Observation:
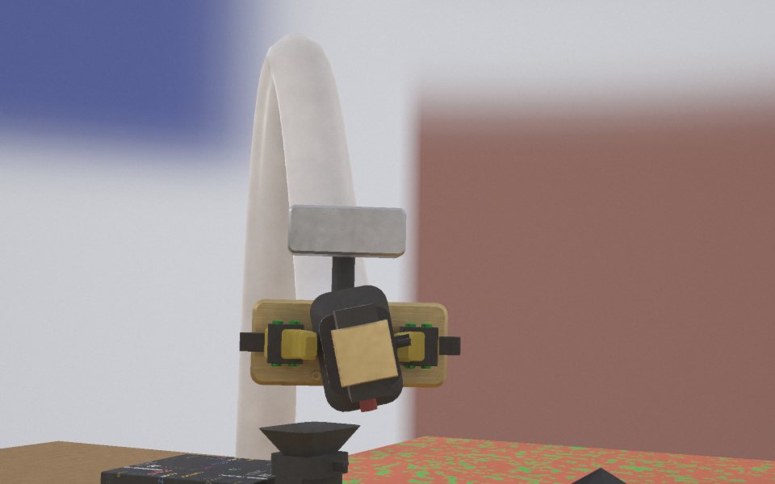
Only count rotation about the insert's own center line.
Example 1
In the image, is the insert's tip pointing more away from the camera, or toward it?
toward
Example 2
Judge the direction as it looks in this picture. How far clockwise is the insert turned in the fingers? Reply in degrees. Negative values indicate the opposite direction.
-12
